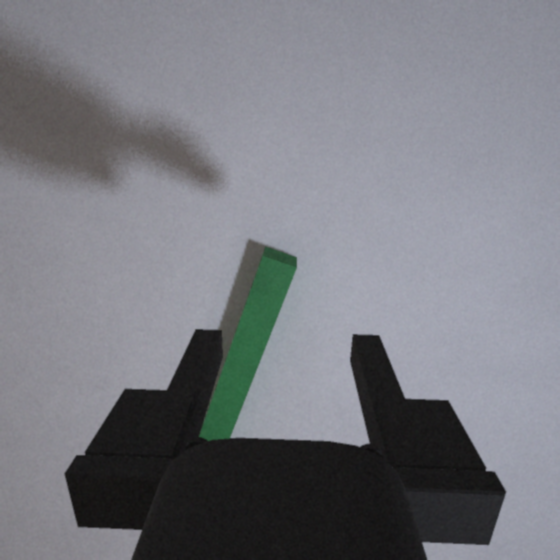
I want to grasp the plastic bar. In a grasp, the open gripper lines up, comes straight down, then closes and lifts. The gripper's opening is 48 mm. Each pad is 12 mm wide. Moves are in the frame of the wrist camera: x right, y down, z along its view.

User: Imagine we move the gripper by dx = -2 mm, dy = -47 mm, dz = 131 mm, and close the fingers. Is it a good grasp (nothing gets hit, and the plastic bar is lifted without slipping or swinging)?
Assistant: No

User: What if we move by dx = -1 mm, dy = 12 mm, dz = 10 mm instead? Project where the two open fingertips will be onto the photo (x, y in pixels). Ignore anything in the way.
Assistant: (225, 365) and (344, 369)

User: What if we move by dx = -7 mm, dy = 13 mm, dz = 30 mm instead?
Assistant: (217, 358) and (322, 362)

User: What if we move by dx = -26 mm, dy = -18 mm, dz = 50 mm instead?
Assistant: (185, 289) and (280, 292)

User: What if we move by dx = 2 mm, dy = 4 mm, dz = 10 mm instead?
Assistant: (231, 347) and (350, 351)
